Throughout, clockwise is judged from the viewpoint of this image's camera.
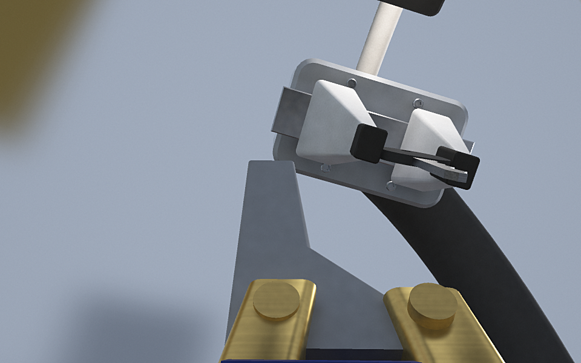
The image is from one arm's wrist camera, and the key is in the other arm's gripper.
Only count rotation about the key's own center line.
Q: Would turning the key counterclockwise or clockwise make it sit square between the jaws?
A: clockwise
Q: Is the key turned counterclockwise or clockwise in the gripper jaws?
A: counterclockwise
